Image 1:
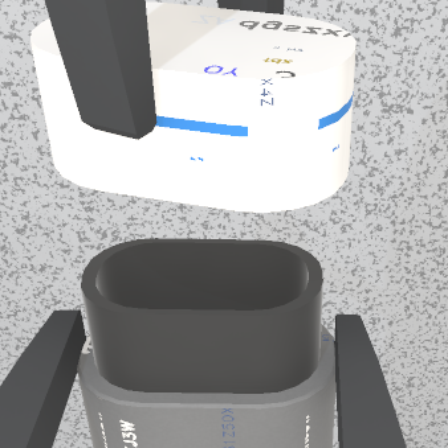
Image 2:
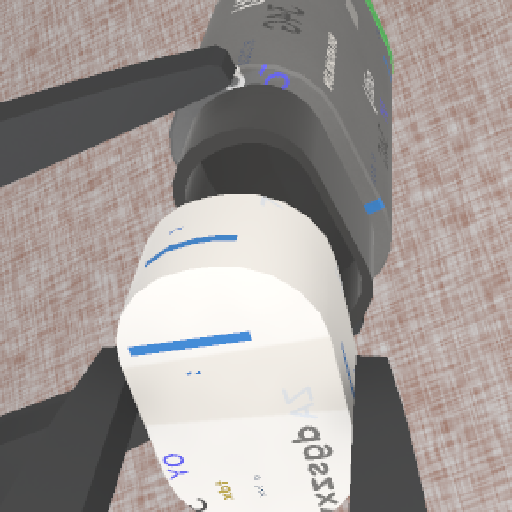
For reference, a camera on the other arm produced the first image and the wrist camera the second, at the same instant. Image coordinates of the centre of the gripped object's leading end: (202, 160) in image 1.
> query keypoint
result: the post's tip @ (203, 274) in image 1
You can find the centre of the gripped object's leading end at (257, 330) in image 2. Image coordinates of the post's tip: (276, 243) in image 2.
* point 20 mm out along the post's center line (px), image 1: (196, 182)
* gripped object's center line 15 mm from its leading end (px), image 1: (196, 76)
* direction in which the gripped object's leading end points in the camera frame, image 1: [-0.02, 0.78, 0.62]
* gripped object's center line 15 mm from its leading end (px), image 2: (248, 384)
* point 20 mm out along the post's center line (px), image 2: (266, 303)
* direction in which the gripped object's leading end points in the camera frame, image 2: [-0.01, -0.62, 0.79]
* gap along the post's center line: 25.0 mm
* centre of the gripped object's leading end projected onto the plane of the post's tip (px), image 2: (270, 253)
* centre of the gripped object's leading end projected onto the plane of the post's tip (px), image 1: (210, 279)
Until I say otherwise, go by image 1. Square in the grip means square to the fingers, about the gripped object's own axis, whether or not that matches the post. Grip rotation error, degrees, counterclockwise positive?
+12°
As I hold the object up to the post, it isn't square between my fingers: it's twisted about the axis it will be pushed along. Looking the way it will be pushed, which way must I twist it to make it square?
Clockwise
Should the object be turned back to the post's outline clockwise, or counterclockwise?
counterclockwise
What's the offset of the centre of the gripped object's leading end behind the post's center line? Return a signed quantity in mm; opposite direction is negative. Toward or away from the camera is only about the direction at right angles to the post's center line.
-2.1
